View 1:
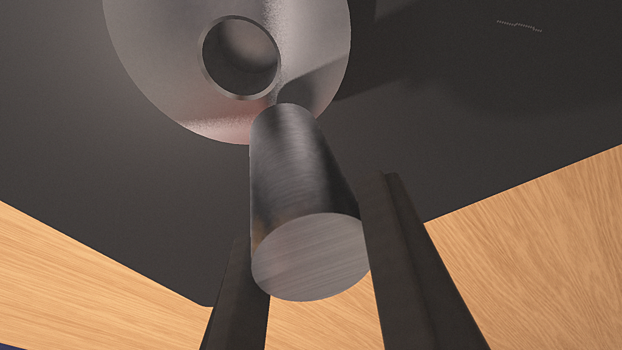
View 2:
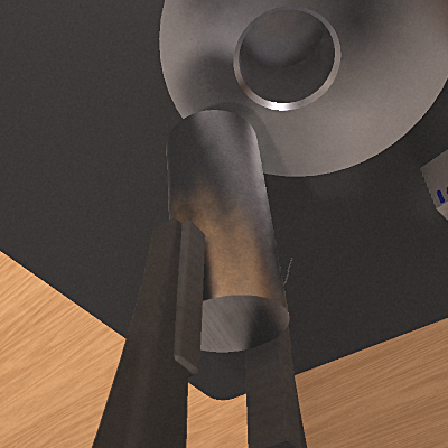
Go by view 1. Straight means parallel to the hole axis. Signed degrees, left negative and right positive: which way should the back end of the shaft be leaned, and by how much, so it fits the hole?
-7°
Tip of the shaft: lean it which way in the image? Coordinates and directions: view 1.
Right
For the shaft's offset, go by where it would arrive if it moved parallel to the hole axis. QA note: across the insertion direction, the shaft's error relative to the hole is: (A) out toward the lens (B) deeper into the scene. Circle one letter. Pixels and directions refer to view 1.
B
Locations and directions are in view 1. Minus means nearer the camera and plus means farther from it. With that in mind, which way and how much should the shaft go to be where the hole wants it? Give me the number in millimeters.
-13 mm
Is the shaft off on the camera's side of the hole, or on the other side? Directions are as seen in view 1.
the other side
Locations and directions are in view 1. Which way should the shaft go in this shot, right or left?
It should go left.
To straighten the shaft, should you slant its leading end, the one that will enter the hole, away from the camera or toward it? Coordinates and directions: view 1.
toward
